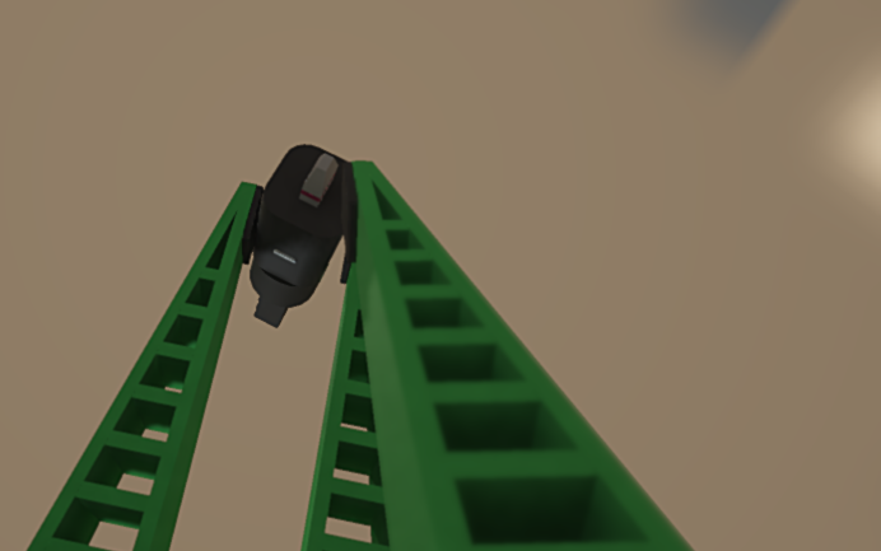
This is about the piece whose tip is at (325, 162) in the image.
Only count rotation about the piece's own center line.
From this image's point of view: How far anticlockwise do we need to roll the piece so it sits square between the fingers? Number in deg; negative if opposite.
+14
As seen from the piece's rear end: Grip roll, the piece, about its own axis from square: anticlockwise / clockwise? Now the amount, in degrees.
anticlockwise, 14 degrees
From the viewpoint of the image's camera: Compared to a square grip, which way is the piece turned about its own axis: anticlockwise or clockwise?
clockwise
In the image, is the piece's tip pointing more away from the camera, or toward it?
toward
